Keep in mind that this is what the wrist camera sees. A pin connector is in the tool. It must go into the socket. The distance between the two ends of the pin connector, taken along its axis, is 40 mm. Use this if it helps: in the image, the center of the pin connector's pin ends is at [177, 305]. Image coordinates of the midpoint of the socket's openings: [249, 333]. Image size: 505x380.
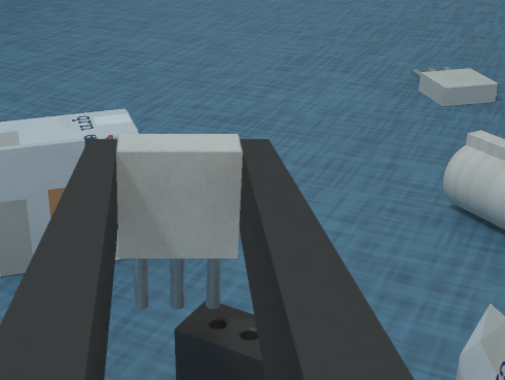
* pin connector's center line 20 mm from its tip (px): [178, 226]
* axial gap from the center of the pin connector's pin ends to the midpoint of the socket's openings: 4.2 mm
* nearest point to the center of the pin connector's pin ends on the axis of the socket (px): [249, 317]
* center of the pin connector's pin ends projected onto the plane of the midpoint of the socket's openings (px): [177, 320]
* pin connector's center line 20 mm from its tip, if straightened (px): [174, 225]
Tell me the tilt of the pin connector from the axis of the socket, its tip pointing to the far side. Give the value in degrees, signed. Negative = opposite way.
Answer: 1
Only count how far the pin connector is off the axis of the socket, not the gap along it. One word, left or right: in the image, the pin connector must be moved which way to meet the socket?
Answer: right
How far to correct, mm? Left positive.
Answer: -15.9 mm
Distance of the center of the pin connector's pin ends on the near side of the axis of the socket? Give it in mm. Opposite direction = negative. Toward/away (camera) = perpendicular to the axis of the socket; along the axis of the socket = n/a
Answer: -4.9
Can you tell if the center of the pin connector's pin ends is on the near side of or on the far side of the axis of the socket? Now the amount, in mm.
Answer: 4.9 mm to the far side
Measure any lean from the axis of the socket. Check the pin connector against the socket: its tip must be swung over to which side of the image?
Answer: Right
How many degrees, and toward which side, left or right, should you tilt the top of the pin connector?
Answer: 2 degrees, left
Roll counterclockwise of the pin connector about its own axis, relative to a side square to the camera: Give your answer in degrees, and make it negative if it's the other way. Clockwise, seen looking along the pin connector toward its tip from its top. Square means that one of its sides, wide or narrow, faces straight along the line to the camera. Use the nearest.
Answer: 2
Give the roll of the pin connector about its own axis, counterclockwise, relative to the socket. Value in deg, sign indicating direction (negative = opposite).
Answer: 34
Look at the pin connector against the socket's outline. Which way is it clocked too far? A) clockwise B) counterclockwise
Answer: B
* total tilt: 3°
